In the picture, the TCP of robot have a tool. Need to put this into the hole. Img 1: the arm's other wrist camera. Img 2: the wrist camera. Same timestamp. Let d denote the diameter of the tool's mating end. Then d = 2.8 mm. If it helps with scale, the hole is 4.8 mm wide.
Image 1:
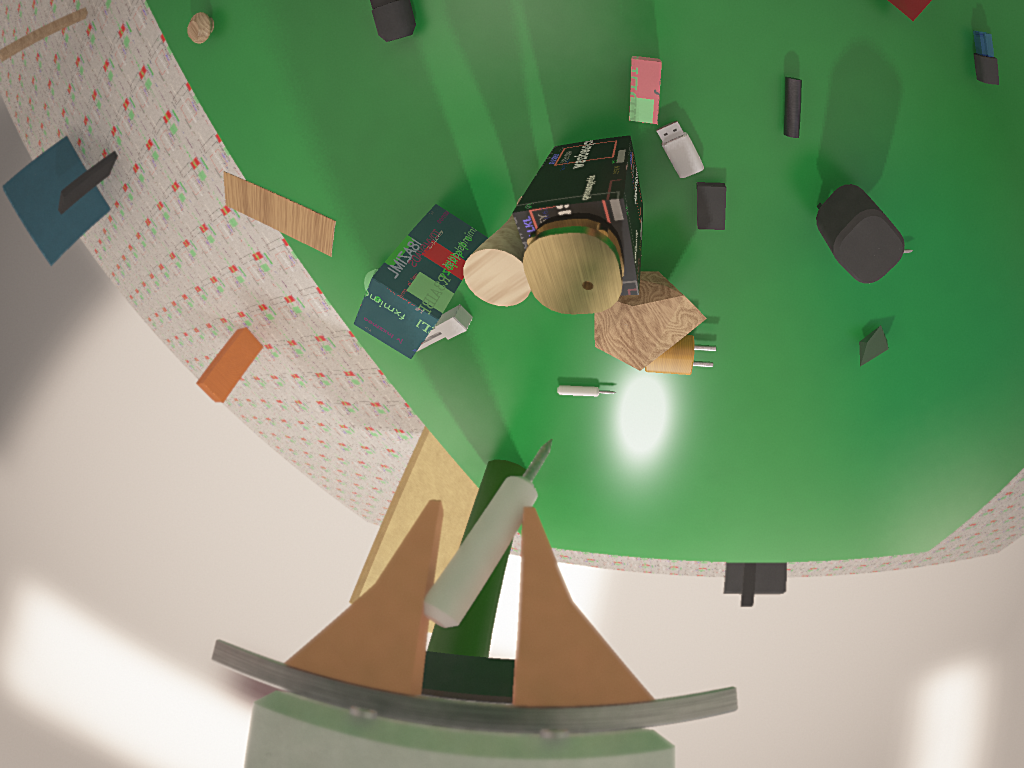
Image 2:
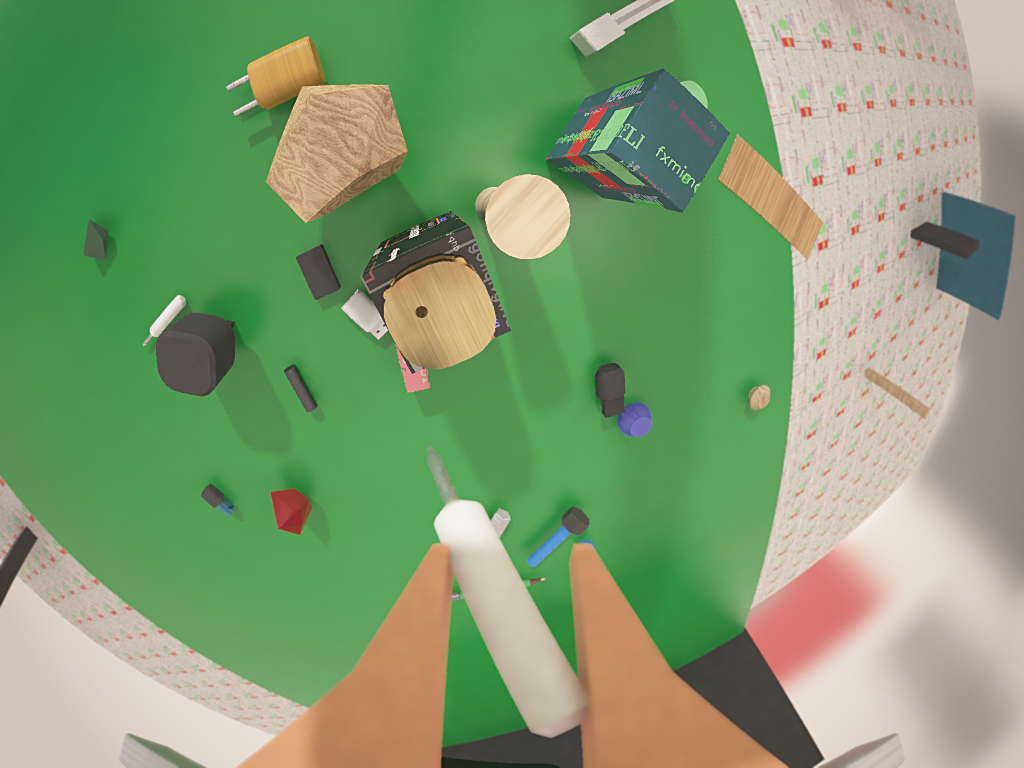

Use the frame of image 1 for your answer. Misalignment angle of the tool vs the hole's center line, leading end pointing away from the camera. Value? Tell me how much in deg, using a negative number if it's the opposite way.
+9
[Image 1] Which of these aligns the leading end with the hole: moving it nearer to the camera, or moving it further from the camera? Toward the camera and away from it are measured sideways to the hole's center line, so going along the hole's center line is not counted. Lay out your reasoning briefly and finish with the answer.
Image 1: leading end at [551, 439], hole at [587, 285]
Image 2: leading end at [427, 445], hole at [421, 312]
Let g be the gap along the axis, d the offset away from image 1's camera, and s the offset to the right in image 1
s ≈ 0.5 mm
In image 1 it looks 44.1 mm out along the axis: 0.61 g + 0.79 d = 44.1
In image 2 it looks 27.4 mm out along the axis: 0.31 g - 0.95 d + 0.02 s = 27.4
Solving: g = 77.1 mm, d = -3.7 mm
=> Further
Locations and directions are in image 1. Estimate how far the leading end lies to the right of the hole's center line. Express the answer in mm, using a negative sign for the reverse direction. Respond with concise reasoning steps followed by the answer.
Leading end at [551, 439], hole at [587, 285]
Gap along the axis ≈ 77.2 mm
Pushed straight in, it lands at [590, 279]
Its miss has a component of 1.1 px to the right
Scale that way ≈ 2.41 px/mm
Offset = 1.1 / 2.41 = 0.5 mm
=> +0.5
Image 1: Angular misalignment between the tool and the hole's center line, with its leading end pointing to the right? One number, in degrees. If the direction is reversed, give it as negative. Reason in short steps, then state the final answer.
Leading end at [551, 439]
50 mm back along its center line: [457, 587]
If it were straight, that would be at [503, 612]
The difference has a component of 48.9 px to the left
At about 4.36 px/mm, that's 48.9 / 4.36 = 11.2 mm
Its back end leans asin(11.2 / 50) = 13° that way, so its leading end points to the right
=> +13
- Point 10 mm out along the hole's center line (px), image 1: [584, 300]
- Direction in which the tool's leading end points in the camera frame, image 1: [0.47, -0.58, 0.66]
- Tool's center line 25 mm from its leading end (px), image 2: [471, 543]
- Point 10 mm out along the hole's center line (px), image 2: [421, 320]
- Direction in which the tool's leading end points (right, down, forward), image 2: [-0.42, -0.57, 0.70]
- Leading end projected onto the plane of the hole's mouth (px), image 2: [421, 321]
